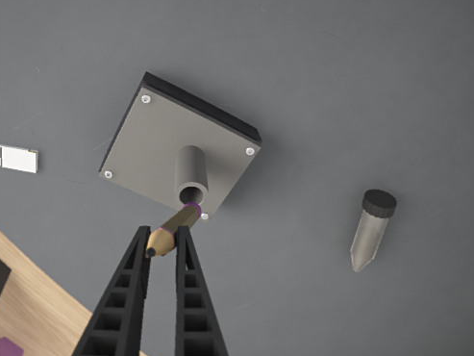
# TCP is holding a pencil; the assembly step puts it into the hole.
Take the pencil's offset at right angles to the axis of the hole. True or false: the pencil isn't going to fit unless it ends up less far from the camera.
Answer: False
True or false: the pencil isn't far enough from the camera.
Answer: True
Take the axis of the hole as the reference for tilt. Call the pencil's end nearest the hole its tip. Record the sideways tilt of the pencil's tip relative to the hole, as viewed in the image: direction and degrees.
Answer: Right, 9°
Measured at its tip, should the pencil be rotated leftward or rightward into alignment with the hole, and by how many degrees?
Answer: Leftward, 9°
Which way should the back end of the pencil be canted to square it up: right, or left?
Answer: It should be canted right.
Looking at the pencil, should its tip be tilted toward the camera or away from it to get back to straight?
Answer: toward
